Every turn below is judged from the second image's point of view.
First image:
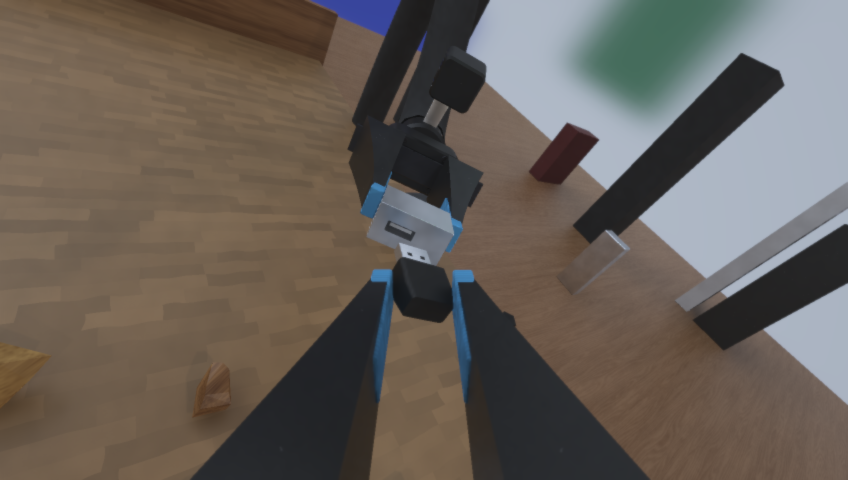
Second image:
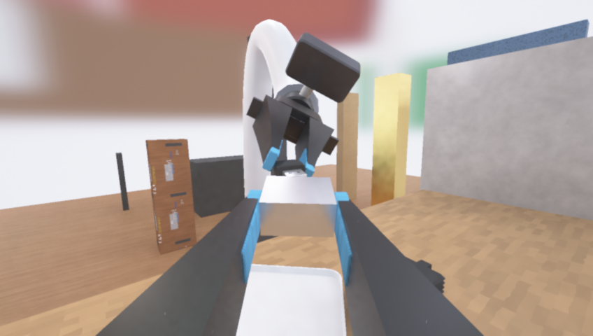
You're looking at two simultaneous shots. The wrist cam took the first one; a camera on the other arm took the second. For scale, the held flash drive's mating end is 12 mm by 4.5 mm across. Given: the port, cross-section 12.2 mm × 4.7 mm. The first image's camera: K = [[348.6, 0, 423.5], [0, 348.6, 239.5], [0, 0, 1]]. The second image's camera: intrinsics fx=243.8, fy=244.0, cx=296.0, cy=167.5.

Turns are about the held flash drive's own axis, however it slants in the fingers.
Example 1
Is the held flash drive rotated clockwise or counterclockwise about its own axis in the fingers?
Counterclockwise
